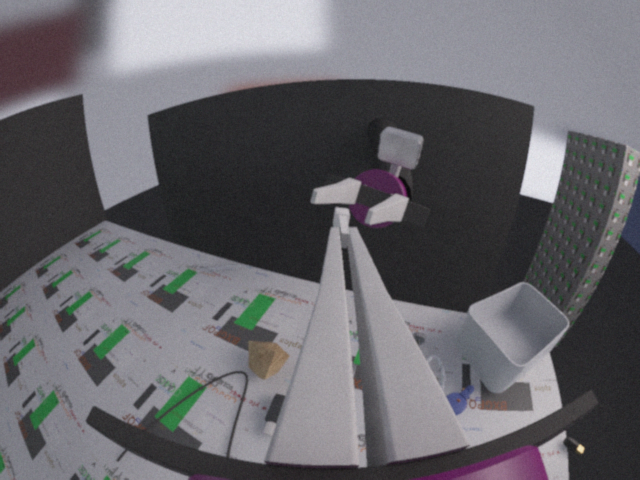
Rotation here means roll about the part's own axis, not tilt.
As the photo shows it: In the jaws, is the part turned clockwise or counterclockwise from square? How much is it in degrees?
7 deg clockwise
